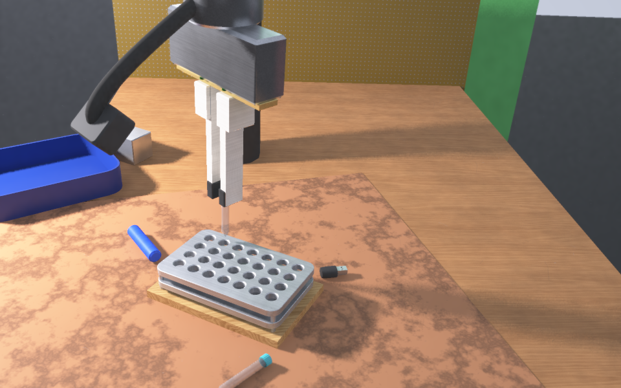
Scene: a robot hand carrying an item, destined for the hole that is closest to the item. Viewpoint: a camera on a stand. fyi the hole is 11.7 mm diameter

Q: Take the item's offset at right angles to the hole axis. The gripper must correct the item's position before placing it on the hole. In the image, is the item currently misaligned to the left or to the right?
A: To the right

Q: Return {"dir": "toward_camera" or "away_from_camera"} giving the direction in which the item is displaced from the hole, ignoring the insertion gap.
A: {"dir": "away_from_camera"}
